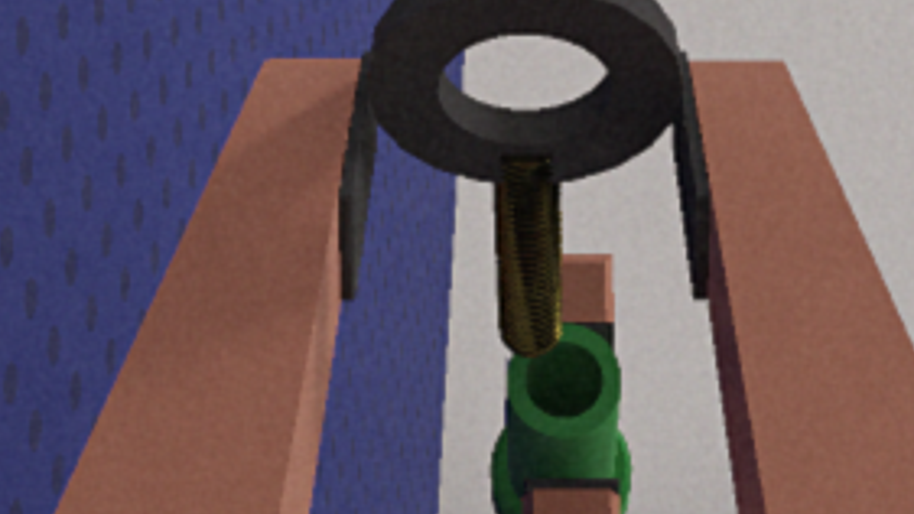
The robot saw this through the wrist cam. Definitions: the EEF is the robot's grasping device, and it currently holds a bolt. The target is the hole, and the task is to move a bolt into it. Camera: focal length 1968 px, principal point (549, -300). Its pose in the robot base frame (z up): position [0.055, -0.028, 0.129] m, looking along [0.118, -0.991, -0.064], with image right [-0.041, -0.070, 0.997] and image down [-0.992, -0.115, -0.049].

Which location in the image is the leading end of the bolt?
(529, 330)
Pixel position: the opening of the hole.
(564, 379)
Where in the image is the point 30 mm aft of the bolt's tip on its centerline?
(525, 86)
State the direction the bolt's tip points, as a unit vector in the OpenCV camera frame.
[0.00, 0.76, 0.65]
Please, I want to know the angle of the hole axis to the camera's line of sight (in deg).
22.0 deg
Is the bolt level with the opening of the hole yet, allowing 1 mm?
yes
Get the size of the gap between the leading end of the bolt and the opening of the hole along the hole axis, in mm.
1 mm
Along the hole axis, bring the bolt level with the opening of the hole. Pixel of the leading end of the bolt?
(529, 335)
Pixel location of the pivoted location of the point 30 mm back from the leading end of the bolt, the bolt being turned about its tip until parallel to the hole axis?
(530, 141)
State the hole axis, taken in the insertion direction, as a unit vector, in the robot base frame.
[-0.56, -0.82, -0.09]
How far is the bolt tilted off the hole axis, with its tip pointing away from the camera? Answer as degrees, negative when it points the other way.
-8.2
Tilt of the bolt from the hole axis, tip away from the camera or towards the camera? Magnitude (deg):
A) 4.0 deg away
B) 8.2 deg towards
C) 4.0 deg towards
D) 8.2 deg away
B
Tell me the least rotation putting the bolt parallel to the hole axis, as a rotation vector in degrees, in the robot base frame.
[0, -1, 8]
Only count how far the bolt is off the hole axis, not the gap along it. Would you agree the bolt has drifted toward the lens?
No
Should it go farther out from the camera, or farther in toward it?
Farther in toward the camera, 3 mm.
